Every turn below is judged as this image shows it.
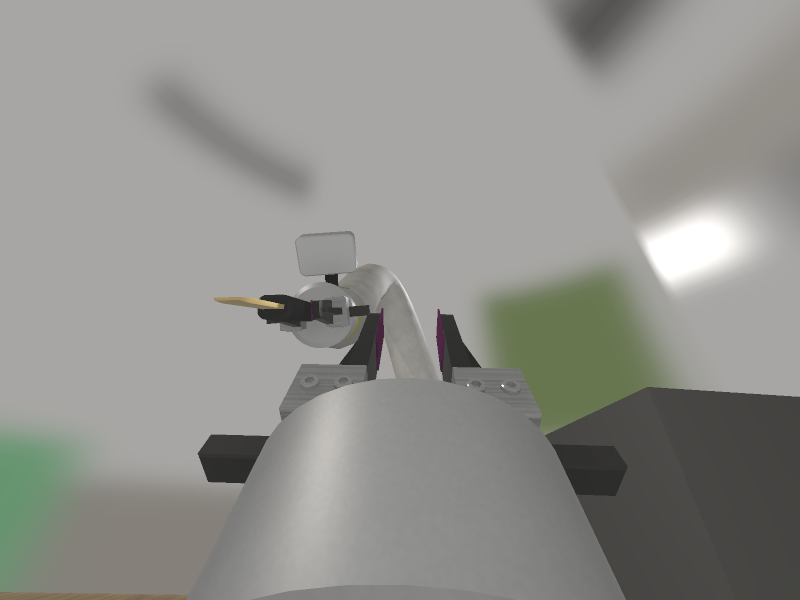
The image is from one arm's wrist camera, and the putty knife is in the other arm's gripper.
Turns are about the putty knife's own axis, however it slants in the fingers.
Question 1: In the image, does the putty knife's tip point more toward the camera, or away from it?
toward
